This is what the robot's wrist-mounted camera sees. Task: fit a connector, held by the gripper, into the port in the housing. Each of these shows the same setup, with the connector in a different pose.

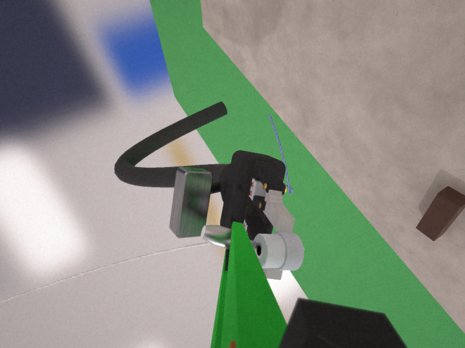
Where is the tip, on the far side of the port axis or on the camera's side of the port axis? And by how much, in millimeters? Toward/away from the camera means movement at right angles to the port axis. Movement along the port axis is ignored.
Far side, 3.4 mm
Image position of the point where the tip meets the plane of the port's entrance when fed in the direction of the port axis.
(256, 246)

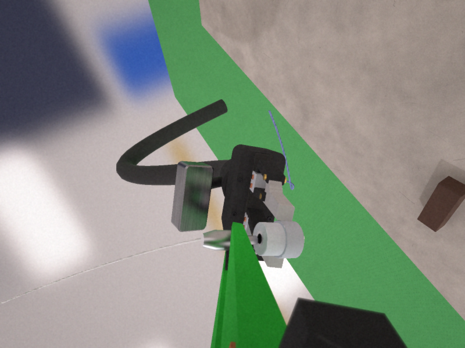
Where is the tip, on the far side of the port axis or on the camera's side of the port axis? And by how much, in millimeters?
Far side, 2.8 mm
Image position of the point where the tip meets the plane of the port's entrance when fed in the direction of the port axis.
(257, 240)

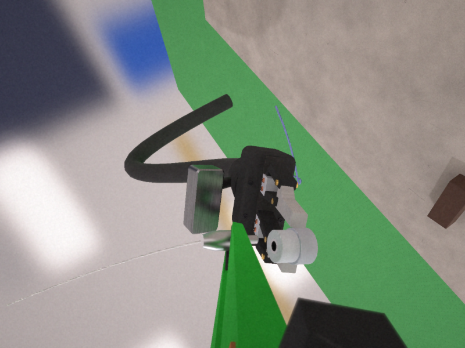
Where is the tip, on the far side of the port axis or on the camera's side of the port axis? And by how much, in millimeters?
Far side, 1.1 mm
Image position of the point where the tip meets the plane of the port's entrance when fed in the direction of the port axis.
(272, 239)

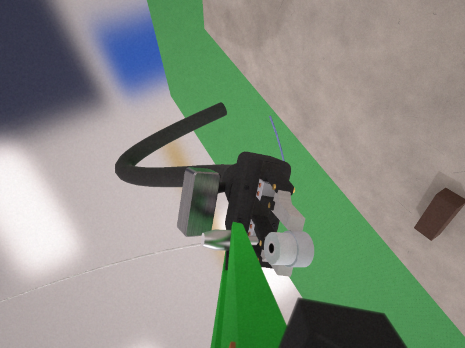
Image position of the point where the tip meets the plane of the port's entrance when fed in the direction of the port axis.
(271, 241)

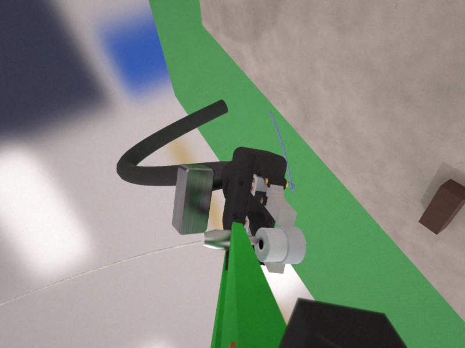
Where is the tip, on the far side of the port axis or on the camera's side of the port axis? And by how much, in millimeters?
Far side, 3.7 mm
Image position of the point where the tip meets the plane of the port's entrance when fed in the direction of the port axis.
(258, 240)
